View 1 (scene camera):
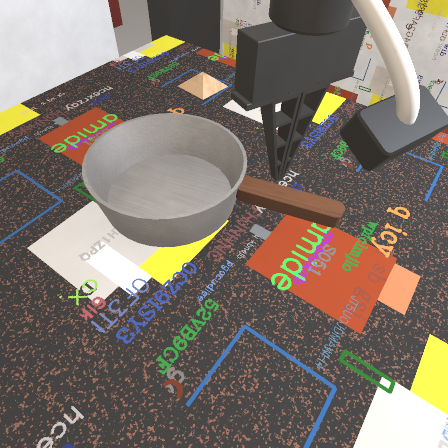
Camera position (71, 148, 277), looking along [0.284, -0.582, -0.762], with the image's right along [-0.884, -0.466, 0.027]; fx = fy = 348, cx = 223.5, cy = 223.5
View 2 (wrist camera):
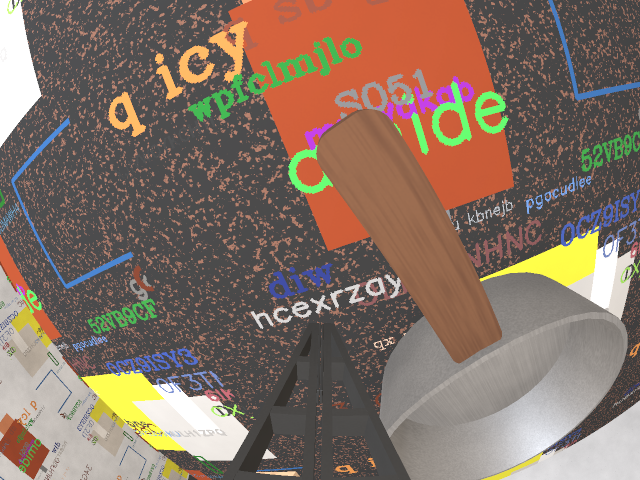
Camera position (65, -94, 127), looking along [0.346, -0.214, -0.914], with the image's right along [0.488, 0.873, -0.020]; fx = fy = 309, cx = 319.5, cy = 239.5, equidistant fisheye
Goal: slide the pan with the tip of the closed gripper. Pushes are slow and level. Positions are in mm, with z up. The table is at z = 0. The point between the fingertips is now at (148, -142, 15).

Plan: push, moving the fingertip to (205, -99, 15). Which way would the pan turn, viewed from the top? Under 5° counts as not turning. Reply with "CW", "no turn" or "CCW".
no turn
